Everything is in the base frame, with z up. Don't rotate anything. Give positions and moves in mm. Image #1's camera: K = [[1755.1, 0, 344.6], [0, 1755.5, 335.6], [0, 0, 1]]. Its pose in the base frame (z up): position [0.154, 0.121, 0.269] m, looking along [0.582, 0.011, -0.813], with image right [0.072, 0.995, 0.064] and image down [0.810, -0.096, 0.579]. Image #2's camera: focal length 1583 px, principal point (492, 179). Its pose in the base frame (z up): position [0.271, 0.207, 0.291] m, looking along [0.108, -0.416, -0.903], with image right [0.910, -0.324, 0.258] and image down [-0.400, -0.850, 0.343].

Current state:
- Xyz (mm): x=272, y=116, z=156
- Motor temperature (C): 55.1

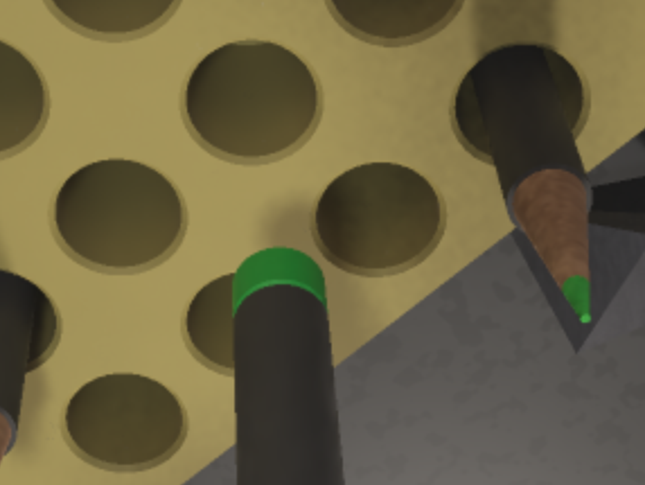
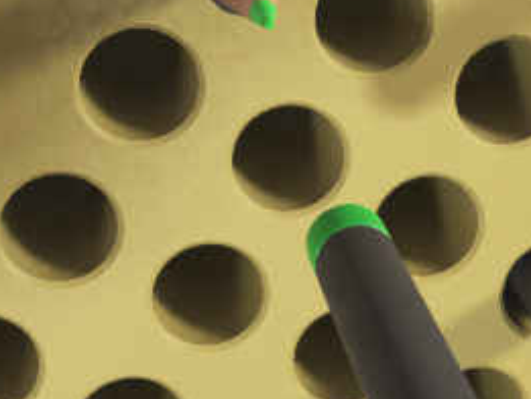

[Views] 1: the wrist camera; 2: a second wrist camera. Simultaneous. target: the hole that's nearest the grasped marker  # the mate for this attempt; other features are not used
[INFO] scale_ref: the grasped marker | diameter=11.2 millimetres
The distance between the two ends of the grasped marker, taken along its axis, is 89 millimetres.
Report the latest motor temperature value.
55.1 C
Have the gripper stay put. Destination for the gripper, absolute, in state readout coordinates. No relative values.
x=272, y=116, z=156
